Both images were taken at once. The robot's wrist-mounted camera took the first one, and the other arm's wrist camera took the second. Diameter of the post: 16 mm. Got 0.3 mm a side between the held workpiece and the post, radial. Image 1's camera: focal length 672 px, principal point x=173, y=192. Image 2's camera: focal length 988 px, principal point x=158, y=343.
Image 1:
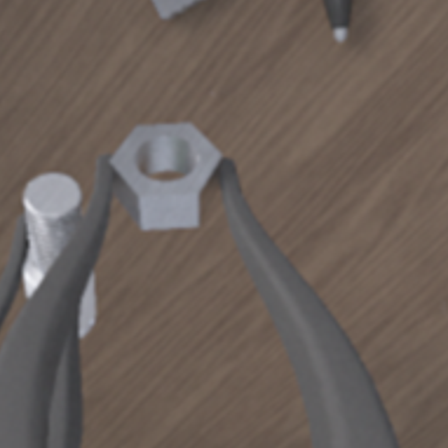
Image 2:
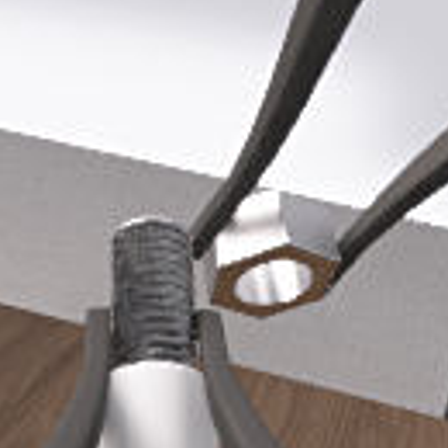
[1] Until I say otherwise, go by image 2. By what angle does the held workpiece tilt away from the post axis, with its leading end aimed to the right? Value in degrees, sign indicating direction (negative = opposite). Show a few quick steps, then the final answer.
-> Leading end at x=273, y=283
10 mm back along its center line: x=265, y=244
If it were straight, that would be at x=270, y=245
The difference has a component of 4.7 px to the left
At about 4.62 px/mm, that's 4.7 / 4.62 = 1.0 mm
Its rear end leans asin(1.0 / 10) = 6° that way, so its leading end points to the right
So: 6
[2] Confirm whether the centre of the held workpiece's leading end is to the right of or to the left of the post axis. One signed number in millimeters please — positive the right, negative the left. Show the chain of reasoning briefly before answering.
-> Leading end at x=273, y=283, post at x=152, y=240
Gap along the axis ≈ 1.5 mm
Pushed straight on, it lands at x=274, y=289
Its miss has a component of 119.1 px to the right
Scale that way ≈ 4.92 px/mm
Offset = 119.1 / 4.92 = 24.2 mm
So: 24.2
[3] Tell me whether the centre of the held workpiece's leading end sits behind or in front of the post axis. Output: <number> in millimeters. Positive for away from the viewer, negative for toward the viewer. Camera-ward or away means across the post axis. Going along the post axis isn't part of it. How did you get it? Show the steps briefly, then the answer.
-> Image 2: leading end at x=273, y=283, post at x=152, y=240
Image 1: leading end at x=167, y=192, post at x=52, y=193
Let g be the gap along the axis, d the offset away from image 2's camera, and s the offset to the right in image 2
s ≈ 24.2 mm
In image 2 it looks -9.5 mm out along the axis: 0.8 g - 0.6 d + 0.05 s = -9.5
In image 1 it looks -2.2 mm out along the axis: 0.63 g + 0.53 d - 0.57 s = -2.2
Solving: g = 1.6 mm, d = 20.0 mm
So: 20.0
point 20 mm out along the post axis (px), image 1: x=48, y=143
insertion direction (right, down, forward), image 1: [-0.09, 0.63, 0.77]
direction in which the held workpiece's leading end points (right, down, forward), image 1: [0.02, 0.66, 0.75]
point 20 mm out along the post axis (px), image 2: x=151, y=161
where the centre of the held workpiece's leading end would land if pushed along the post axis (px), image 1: x=166, y=195
